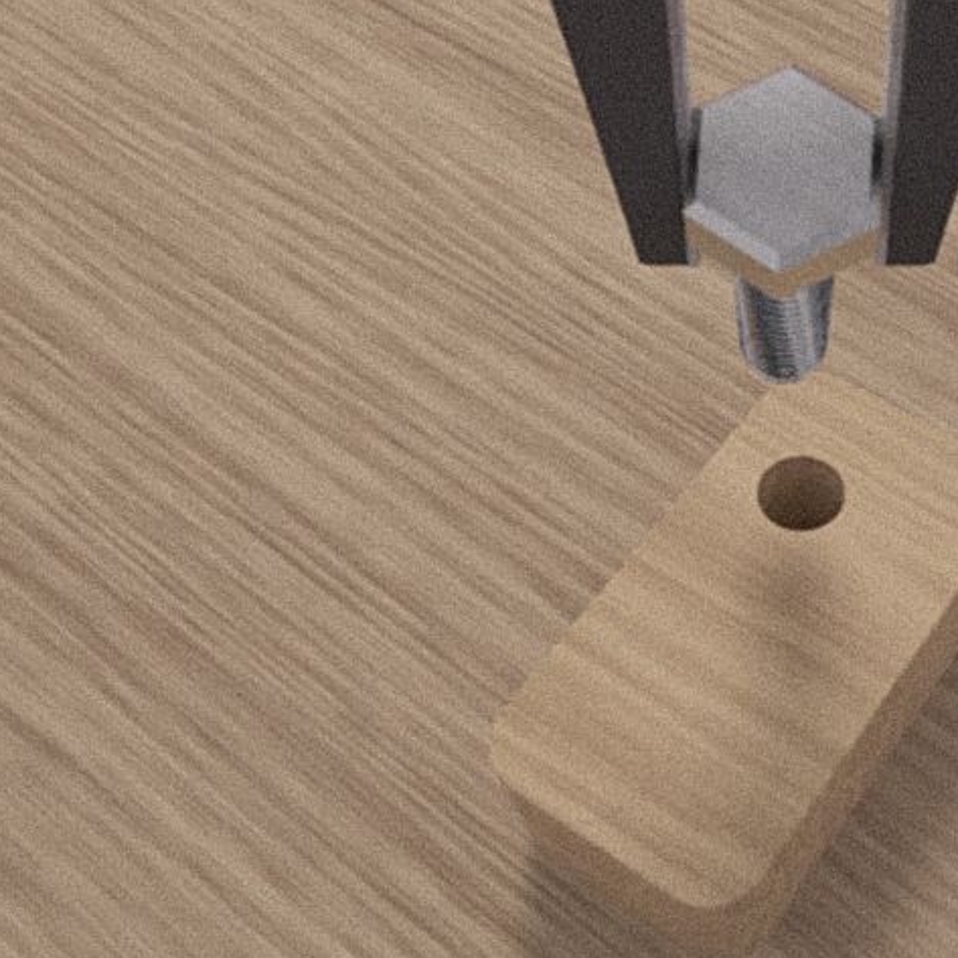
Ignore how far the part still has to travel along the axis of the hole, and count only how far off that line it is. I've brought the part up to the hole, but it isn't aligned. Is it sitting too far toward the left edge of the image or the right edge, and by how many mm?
The left edge, 2.6 mm

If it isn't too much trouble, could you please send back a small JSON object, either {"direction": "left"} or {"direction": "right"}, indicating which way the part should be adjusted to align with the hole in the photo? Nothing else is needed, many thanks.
{"direction": "right"}

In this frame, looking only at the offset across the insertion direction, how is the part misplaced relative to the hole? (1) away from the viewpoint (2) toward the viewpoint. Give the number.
1

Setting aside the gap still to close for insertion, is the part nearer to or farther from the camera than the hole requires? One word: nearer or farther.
farther

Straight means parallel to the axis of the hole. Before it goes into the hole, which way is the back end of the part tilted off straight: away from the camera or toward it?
The back end is tilted 19° toward the camera.
